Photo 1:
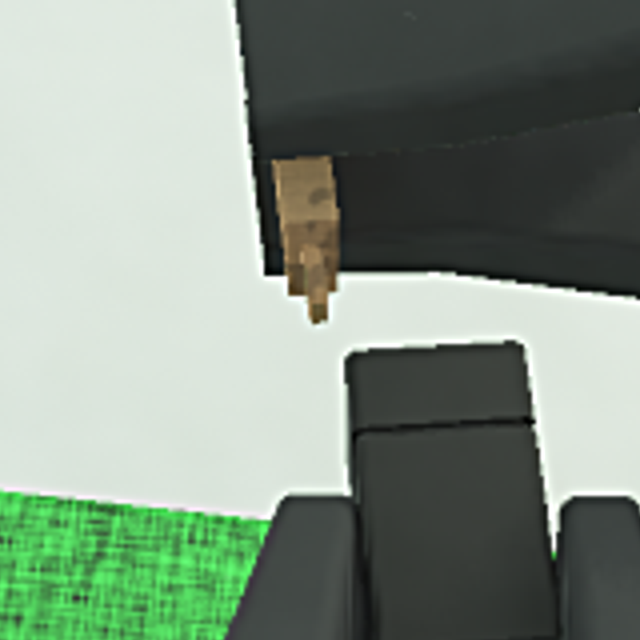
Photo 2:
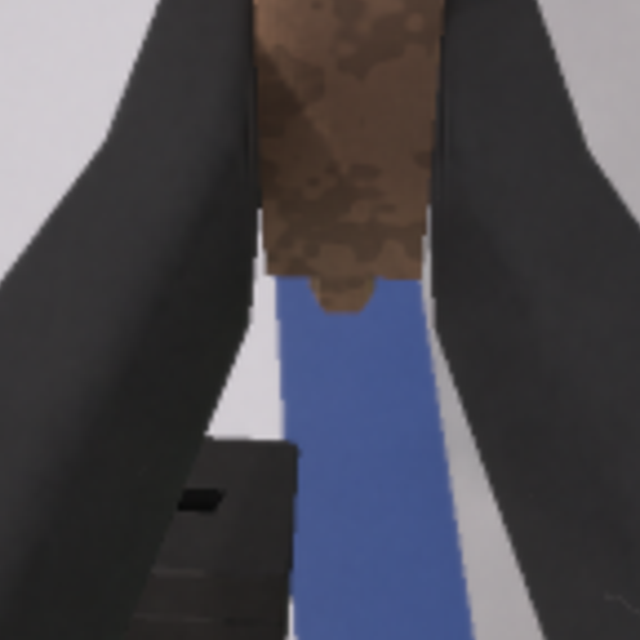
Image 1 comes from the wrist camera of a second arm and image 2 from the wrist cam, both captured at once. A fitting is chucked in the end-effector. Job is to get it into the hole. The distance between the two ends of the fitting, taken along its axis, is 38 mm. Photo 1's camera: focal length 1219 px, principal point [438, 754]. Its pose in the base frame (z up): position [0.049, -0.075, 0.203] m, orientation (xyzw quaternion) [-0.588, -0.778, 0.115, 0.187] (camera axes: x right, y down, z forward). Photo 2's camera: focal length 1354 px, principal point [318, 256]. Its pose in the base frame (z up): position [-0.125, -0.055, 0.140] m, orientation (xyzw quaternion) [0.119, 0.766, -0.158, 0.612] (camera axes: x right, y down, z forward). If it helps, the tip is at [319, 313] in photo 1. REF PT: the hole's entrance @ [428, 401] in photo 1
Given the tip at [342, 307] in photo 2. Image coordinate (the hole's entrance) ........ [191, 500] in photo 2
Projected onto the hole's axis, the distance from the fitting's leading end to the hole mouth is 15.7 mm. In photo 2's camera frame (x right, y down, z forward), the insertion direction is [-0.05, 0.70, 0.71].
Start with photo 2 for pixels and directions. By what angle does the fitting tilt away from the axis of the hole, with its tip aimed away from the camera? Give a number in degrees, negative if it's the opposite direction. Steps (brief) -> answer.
If it were straight, the fitting would be seen about 42° from end-on
It's seen about 44° from end-on
Its rear end leans 44 - 42 = 2° farther from the camera, so its tip points closer to the camera
Answer: -2
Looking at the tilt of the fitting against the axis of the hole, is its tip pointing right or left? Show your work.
Tip at [342, 307]
20 mm back along its center line: [346, 96]
If it were straight, that would be at [361, 102]
The difference has a component of 14.1 px left
At about 15.18 px/mm, that's 14.1 / 15.18 = 0.9 mm
Its rear end leans asin(0.9 / 20) = 3° that way, so its tip points right
Answer: right
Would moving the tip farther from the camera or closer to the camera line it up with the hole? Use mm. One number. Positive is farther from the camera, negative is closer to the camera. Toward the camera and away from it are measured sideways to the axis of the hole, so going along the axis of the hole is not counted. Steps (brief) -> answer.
Photo 2: tip at [342, 307], hole at [191, 500]
Photo 1: tip at [319, 313], hole at [428, 401]
Let g be the gap along the axis, d the offset away from photo 2's camera, and s the offset to the right in photo 2
s ≈ 11.3 mm
In photo 2 it looks 13.9 mm out along the axis: 0.56 g + 0.82 d - 0.08 s = 13.9
In photo 1 it looks 8.8 mm out along the axis: 0.87 g + 0.08 d - 0.48 s = 8.8
Solving: g = 15.7 mm, d = 7.3 mm
Answer: -7.3
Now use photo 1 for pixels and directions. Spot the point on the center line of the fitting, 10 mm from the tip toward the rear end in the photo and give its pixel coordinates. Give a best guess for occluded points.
[306, 215]
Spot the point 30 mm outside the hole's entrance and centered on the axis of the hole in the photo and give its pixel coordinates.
[391, 85]
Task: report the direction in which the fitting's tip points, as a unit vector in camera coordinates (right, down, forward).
[0.13, 0.97, -0.18]
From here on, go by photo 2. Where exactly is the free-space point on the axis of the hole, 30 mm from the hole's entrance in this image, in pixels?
[182, 235]
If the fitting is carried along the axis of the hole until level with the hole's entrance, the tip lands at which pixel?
[331, 431]
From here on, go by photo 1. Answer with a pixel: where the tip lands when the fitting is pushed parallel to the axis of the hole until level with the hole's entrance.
[334, 471]
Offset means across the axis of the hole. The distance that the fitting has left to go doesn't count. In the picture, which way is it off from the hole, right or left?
left
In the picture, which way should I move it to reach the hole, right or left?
right
